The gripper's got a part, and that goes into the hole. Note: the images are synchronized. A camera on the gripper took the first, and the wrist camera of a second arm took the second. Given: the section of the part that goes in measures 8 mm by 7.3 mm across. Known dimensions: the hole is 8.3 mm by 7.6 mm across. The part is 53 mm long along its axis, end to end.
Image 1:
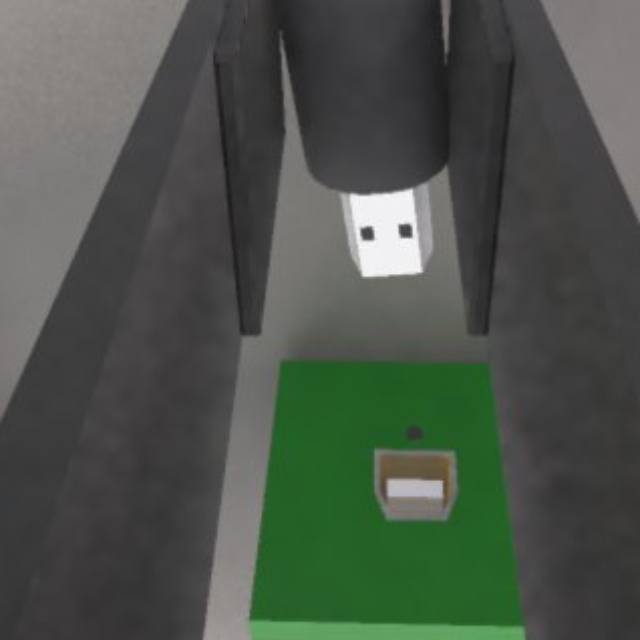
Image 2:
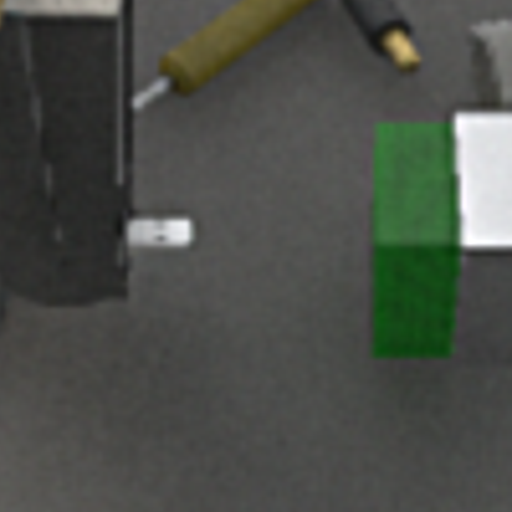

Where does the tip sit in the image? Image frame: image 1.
(392, 249)
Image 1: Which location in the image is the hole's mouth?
(415, 484)
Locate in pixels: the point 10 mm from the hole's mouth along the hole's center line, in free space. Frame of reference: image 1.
(418, 427)
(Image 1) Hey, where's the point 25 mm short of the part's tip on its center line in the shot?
(362, 31)
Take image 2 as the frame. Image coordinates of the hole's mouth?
(374, 228)
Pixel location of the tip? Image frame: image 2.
(191, 243)
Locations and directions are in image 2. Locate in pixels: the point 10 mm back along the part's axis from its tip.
(138, 245)
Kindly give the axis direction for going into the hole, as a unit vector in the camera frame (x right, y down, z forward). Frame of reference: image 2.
[1.00, 0.02, 0.01]
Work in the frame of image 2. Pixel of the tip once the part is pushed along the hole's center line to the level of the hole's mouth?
(373, 247)
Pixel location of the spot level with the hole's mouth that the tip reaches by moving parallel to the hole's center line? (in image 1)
(387, 469)
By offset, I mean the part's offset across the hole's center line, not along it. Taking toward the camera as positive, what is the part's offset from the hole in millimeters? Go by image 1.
-1.7 mm
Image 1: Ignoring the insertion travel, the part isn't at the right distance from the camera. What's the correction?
Bring it closer to the camera.
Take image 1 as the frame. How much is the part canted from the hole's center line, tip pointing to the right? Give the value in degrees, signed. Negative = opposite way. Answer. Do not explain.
6
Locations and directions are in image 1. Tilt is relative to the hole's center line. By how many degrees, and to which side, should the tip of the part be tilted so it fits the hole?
6° to the left
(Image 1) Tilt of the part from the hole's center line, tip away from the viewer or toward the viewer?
Away
